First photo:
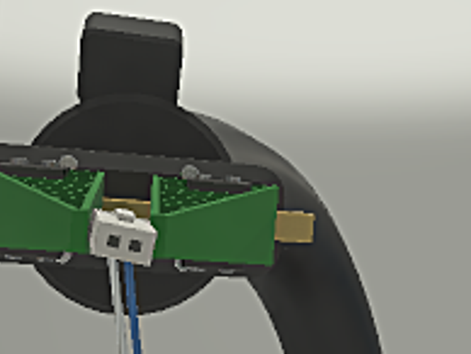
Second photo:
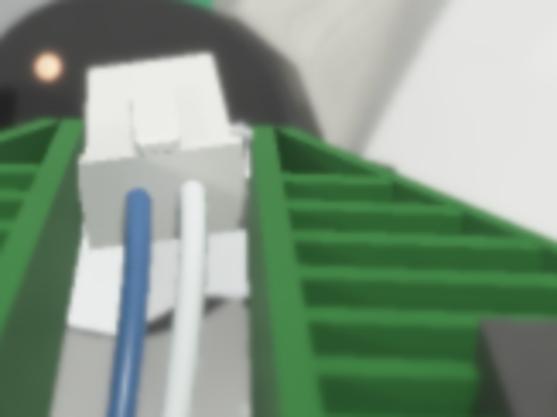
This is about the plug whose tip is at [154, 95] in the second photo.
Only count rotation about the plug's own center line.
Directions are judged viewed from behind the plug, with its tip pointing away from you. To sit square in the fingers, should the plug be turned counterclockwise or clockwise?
clockwise
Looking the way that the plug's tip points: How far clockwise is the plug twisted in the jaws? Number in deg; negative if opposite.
-9
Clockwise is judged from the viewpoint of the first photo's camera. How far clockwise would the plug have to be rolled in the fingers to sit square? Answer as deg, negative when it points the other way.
-9
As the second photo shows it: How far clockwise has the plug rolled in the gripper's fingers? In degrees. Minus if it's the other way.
-9
